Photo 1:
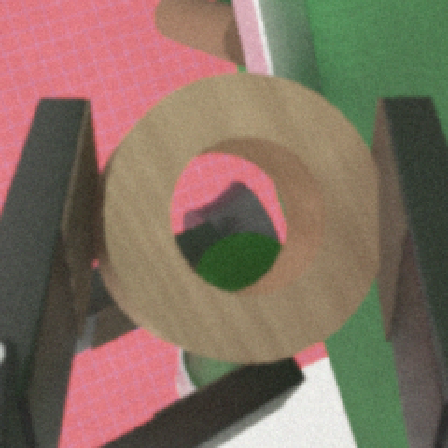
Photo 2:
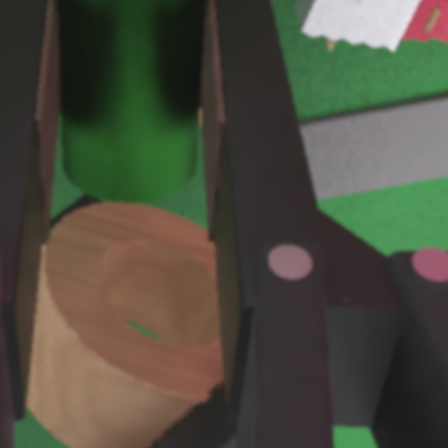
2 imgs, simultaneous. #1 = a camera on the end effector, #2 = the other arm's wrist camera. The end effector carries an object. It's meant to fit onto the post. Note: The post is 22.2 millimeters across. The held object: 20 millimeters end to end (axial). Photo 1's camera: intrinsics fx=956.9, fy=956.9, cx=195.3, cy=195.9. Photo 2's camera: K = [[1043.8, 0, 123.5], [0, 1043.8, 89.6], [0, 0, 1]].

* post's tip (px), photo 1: [250, 285]
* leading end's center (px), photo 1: [218, 223]
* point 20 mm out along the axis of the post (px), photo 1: [260, 249]
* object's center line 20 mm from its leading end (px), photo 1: [248, 215]
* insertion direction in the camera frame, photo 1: [-0.03, 0.40, 0.92]
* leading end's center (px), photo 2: [165, 290]
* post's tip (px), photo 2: [129, 160]
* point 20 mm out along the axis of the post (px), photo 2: [128, 252]
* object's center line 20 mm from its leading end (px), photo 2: [123, 365]
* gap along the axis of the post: 24 mm
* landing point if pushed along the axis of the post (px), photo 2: [169, 179]
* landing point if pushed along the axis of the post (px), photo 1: [211, 269]
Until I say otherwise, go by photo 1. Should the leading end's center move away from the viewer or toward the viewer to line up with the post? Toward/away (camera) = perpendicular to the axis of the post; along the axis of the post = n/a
toward
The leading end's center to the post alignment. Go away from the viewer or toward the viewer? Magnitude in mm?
toward, 1 mm
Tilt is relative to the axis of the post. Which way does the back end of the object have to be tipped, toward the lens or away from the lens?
Away from the lens
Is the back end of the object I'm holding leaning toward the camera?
Yes.
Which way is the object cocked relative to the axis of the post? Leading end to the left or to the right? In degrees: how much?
left, 14°
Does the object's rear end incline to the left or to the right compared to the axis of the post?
right
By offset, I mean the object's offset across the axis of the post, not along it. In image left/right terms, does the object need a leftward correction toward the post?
No
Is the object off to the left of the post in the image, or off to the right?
It's off to the left.
